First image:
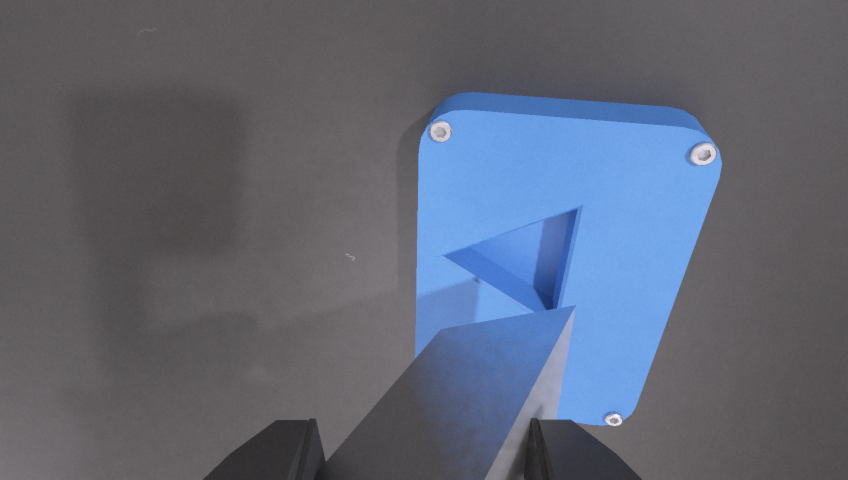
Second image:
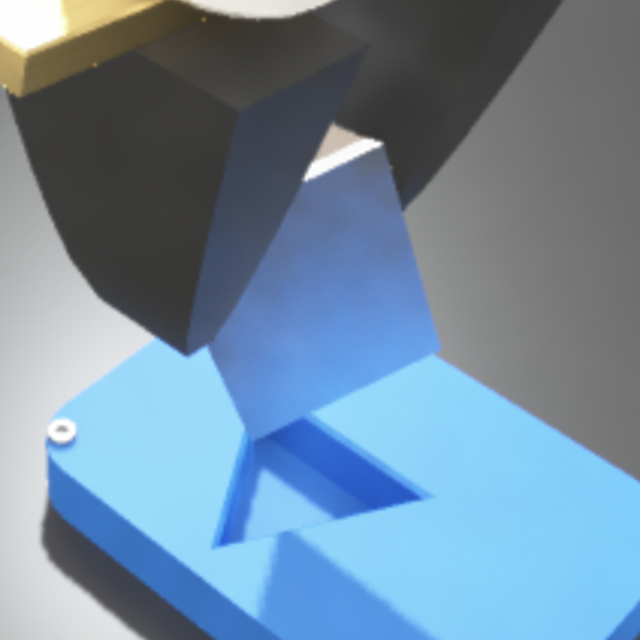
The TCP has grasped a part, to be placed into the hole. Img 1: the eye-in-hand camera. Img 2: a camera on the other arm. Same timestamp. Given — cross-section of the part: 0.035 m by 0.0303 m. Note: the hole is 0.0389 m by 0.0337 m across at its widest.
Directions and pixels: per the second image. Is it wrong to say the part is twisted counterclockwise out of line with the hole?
No

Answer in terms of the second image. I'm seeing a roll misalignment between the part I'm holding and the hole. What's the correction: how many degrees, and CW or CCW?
2.5° CW

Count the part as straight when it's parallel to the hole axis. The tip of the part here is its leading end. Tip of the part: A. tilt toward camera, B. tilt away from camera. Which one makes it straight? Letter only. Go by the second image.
A

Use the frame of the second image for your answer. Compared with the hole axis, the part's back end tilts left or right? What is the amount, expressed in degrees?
left, 14.8°

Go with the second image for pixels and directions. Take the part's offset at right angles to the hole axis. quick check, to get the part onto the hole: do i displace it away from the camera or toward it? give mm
away from the camera, 0.8 mm

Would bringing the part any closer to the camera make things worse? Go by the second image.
Yes

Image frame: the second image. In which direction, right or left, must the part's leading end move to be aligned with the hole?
left

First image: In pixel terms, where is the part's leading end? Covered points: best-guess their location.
(521, 353)

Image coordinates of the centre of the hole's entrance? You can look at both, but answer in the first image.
(523, 267)

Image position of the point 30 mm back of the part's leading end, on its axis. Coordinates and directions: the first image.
(466, 446)

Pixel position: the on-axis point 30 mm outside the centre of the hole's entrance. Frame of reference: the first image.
(520, 343)

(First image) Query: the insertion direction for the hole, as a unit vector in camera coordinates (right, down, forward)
[0.17, -0.53, 0.83]

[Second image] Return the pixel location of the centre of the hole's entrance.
(301, 471)

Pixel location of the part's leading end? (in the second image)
(323, 355)

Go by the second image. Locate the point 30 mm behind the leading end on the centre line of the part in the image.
(284, 251)

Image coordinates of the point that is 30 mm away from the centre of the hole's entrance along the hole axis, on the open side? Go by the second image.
(312, 354)

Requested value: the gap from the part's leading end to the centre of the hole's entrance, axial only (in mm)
30.9 mm

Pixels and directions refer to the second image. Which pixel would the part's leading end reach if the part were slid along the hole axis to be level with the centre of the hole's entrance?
(312, 476)

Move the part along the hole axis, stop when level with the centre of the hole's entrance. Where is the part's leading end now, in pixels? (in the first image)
(524, 273)

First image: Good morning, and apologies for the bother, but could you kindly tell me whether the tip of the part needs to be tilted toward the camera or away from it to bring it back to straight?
Toward

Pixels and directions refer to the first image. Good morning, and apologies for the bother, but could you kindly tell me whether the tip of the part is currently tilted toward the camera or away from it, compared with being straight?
Away
